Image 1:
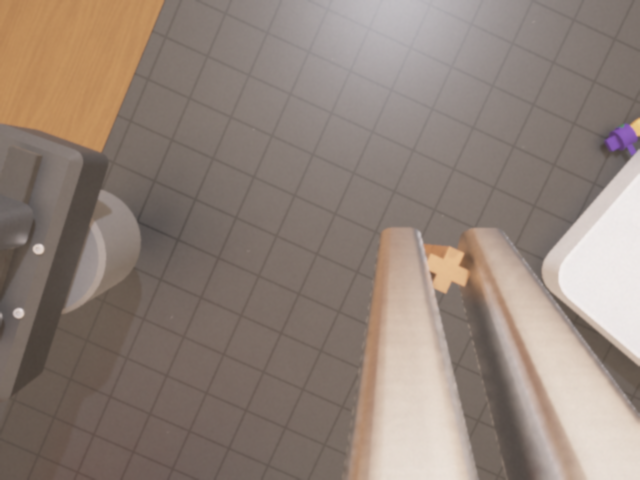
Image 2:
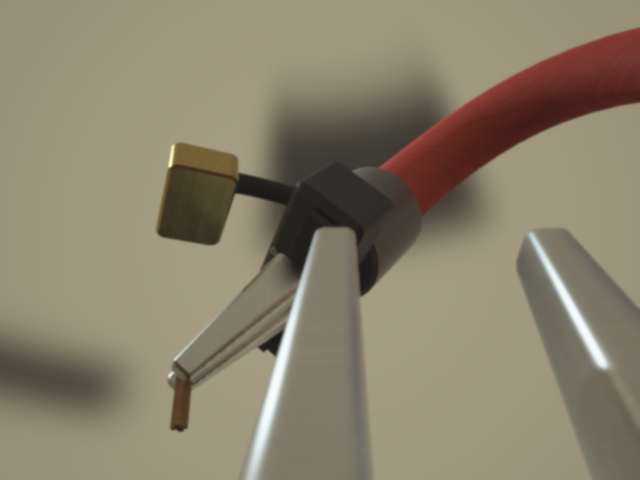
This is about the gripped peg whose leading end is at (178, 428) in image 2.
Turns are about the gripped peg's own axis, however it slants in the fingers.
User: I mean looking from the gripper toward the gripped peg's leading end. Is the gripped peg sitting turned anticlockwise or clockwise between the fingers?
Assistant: clockwise
